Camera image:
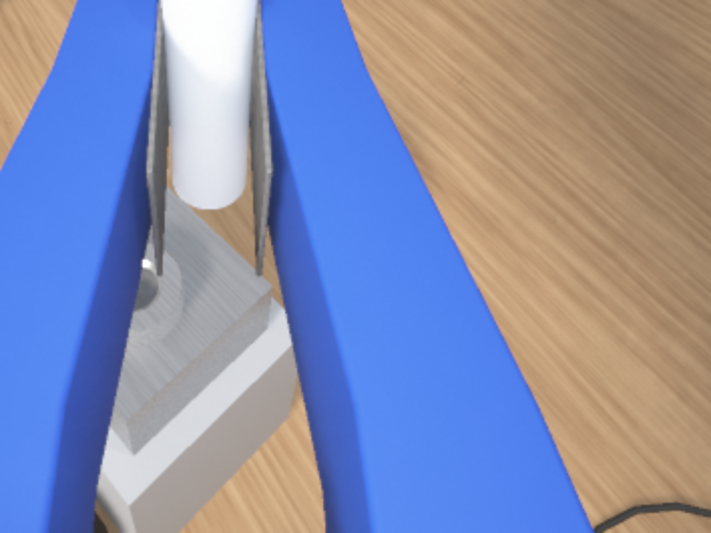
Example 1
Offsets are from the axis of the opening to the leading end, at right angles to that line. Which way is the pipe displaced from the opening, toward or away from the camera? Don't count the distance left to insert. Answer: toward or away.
toward

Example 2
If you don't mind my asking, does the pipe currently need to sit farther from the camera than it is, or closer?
farther

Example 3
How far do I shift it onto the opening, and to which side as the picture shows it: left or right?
16.1 mm to the left
